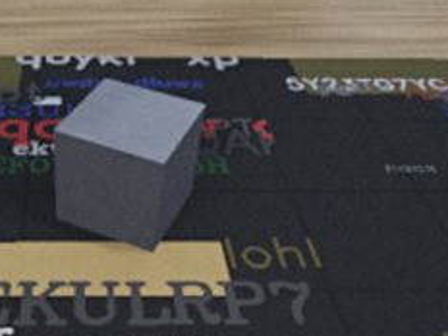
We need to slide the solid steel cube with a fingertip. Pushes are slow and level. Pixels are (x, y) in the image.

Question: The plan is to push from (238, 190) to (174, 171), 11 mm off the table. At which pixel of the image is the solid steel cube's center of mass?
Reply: (128, 163)

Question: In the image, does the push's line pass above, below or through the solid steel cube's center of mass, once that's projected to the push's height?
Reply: Above it

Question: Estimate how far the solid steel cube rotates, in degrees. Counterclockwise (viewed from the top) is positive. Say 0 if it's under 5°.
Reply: 27
